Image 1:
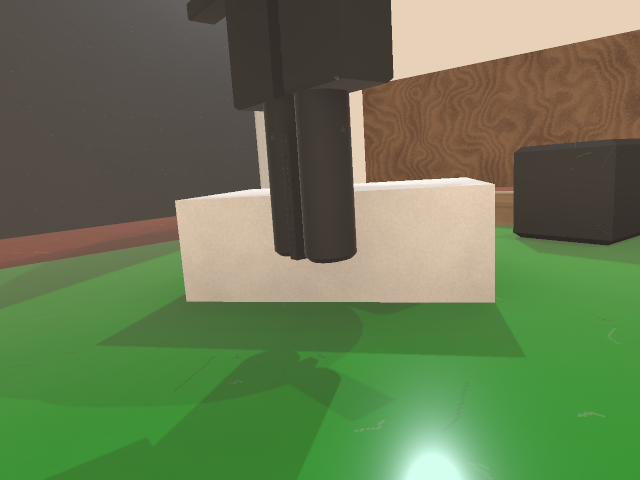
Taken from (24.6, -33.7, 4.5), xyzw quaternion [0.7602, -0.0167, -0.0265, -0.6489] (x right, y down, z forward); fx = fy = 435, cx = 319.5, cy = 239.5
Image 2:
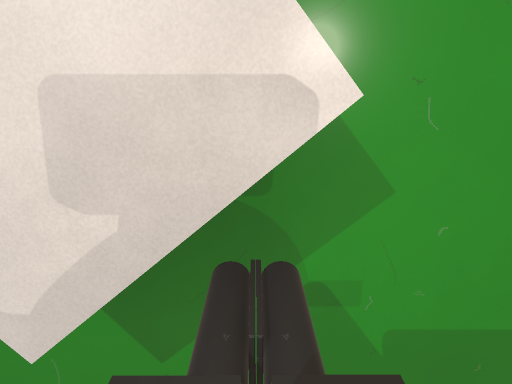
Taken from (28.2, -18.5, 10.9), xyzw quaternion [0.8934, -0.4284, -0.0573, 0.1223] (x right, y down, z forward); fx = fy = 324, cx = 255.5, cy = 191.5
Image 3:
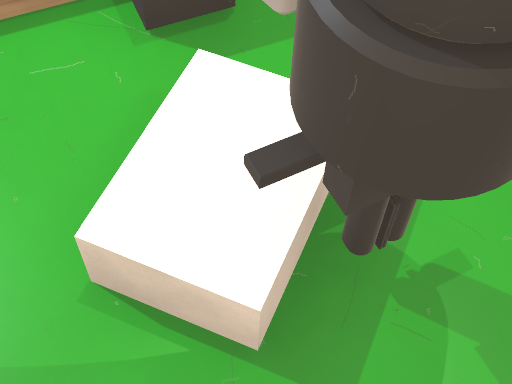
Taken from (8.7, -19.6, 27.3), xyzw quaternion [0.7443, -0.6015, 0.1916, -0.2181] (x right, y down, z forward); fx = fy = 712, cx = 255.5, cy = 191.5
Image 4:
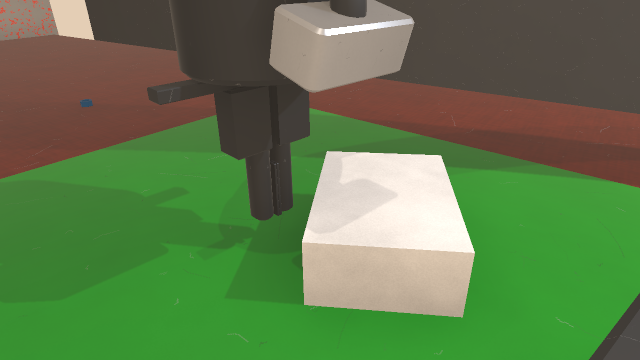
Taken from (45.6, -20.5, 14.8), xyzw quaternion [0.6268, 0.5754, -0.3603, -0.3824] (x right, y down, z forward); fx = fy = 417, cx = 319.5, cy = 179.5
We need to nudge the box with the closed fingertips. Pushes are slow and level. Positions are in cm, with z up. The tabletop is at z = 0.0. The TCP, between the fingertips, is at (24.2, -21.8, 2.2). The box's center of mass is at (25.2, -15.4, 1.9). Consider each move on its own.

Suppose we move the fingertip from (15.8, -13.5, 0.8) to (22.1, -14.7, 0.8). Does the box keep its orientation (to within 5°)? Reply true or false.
true

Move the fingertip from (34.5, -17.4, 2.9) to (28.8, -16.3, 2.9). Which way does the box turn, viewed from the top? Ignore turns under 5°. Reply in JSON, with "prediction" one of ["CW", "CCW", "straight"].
{"prediction": "straight"}

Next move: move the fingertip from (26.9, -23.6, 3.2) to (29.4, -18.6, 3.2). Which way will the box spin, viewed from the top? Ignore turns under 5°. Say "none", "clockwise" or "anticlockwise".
anticlockwise

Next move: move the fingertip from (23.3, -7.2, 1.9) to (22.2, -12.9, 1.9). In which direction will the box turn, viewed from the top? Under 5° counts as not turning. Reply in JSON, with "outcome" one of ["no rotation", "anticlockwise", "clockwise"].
{"outcome": "anticlockwise"}

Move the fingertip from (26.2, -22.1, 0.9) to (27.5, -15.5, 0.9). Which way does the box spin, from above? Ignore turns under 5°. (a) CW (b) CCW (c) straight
b

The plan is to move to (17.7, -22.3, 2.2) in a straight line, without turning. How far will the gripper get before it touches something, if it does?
All the way
